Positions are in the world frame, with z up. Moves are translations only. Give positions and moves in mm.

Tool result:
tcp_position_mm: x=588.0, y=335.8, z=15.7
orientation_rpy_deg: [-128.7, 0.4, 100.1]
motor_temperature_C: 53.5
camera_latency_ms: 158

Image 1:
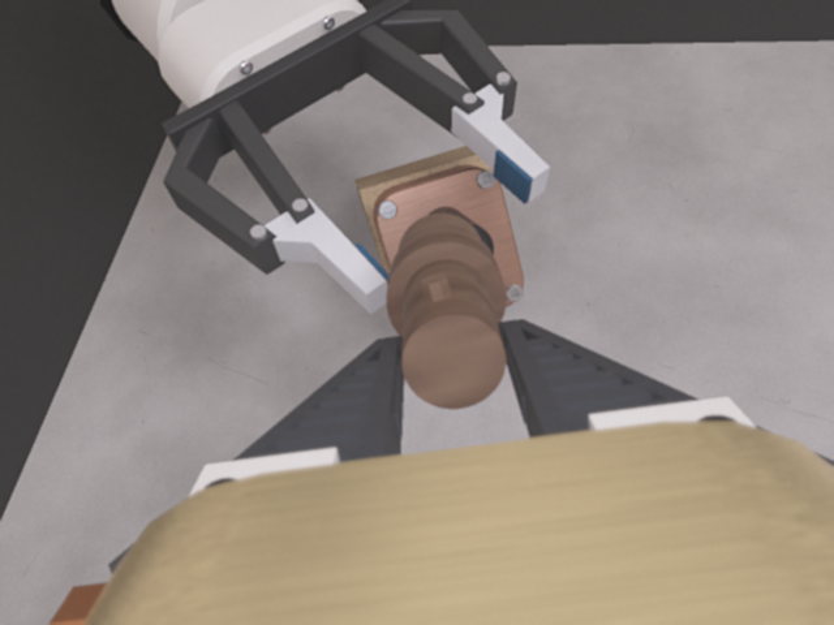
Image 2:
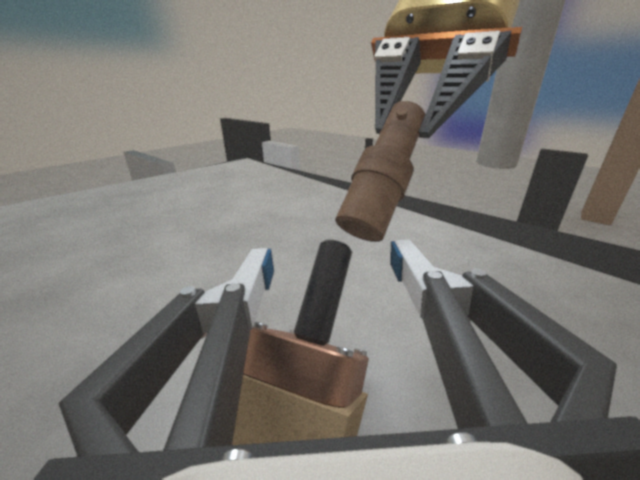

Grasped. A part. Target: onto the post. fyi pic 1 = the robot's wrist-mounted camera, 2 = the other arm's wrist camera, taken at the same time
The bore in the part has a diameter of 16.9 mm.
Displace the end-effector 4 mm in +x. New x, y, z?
x=592.0, y=335.8, z=15.7
